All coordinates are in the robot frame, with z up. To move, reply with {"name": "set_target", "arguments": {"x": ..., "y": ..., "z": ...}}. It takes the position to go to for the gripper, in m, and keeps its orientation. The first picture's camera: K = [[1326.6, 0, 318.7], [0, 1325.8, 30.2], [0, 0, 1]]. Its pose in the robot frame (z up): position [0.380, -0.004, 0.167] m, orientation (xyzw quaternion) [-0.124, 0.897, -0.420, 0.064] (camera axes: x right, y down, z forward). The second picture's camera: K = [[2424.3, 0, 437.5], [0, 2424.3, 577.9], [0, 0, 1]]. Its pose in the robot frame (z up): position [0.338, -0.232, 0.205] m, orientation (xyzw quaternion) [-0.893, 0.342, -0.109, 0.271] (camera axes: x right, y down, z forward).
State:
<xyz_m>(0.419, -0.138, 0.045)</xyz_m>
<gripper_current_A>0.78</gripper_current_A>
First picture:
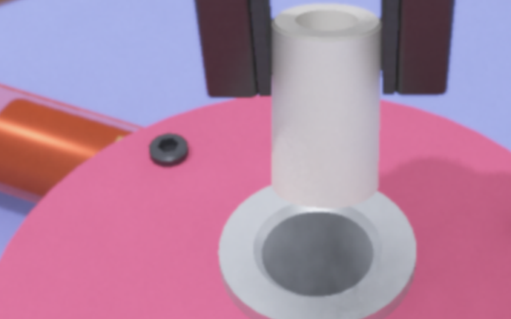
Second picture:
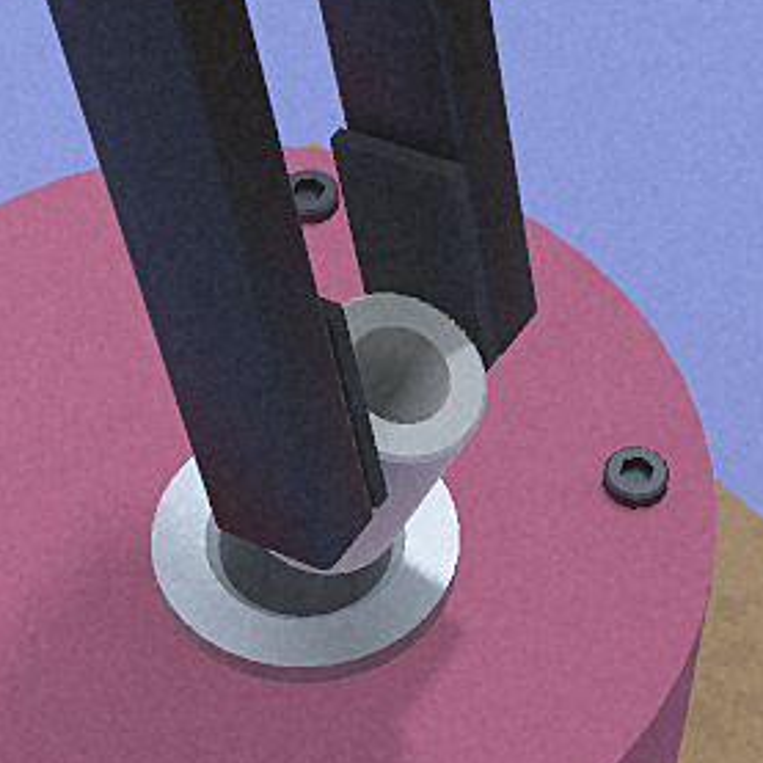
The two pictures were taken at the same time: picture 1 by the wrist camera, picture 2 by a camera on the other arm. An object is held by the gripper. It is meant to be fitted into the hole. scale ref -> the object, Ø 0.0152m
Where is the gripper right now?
(0.419, -0.138, 0.045)
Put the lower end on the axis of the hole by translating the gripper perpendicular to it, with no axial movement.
{"name": "set_target", "arguments": {"x": 0.419, "y": -0.135, "z": 0.045}}
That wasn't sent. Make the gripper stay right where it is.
{"name": "set_target", "arguments": {"x": 0.419, "y": -0.138, "z": 0.045}}
